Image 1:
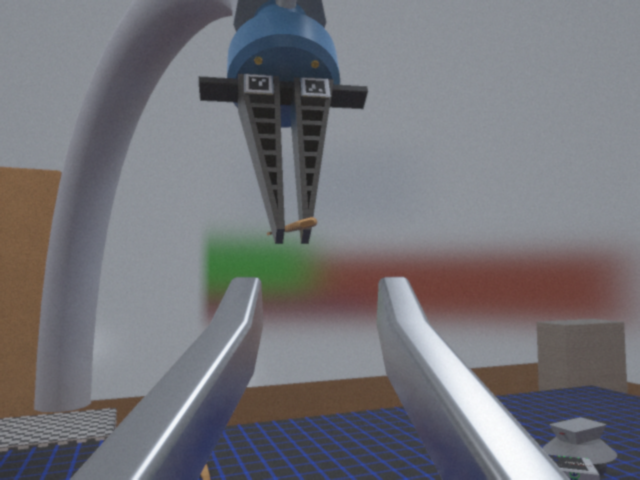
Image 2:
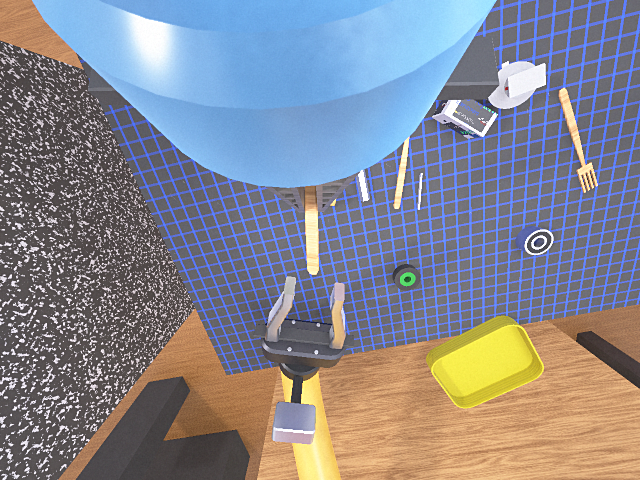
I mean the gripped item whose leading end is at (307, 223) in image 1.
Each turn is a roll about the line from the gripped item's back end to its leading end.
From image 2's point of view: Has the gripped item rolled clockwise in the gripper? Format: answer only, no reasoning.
Yes

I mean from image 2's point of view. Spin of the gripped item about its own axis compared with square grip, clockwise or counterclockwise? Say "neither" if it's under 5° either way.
Clockwise

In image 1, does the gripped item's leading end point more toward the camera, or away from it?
Toward
